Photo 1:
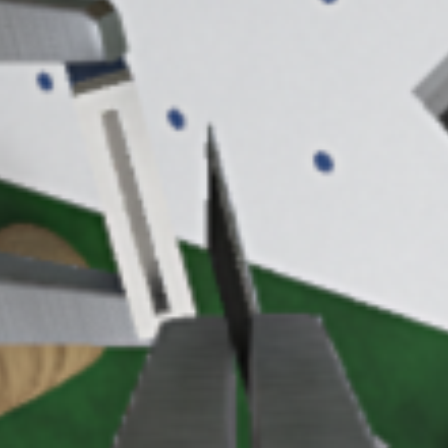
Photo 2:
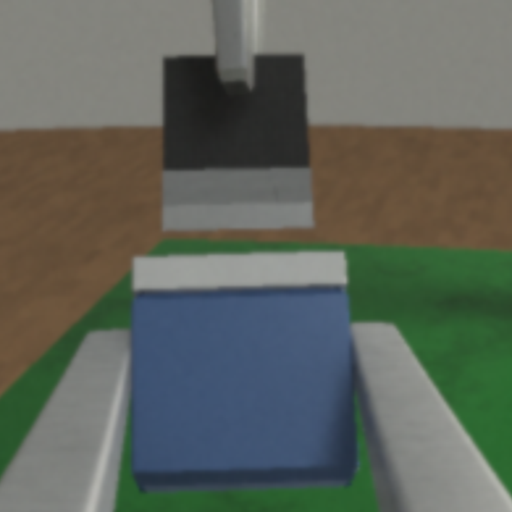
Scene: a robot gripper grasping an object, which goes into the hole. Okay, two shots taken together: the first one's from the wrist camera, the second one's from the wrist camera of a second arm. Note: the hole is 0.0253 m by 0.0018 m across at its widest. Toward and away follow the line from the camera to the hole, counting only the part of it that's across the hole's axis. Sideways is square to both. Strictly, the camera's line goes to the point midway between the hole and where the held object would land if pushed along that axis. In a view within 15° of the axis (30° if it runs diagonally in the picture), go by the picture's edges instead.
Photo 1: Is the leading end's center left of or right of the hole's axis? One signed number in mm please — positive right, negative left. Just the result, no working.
9.6
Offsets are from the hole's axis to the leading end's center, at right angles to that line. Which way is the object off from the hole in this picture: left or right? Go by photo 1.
right
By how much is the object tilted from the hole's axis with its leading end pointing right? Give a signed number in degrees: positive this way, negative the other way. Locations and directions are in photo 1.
9
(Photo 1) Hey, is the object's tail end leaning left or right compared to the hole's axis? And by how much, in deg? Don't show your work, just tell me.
Left, 9°
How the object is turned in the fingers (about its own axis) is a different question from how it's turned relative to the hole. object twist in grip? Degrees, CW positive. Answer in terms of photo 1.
-12°
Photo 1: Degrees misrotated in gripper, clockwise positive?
-12°
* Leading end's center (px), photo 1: (235,227)
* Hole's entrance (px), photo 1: (137,214)
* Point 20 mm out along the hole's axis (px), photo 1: (157,281)
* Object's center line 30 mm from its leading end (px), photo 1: (239,358)
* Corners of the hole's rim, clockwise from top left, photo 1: (101,112), (117,108), (170,310), (155,314)
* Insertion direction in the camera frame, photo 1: [-0.12, -0.40, 0.91]
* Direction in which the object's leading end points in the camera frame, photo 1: [0.03, -0.45, 0.89]
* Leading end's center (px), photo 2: (238,228)
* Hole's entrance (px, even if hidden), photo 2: (238,264)
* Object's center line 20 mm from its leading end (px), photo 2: (235,114)
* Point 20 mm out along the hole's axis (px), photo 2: (234,148)
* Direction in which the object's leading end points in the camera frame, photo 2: [0.02, 0.98, -0.19]
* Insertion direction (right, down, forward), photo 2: [0.03, 0.94, -0.34]
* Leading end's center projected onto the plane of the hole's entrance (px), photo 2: (240,291)
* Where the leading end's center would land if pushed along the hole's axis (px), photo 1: (220,193)
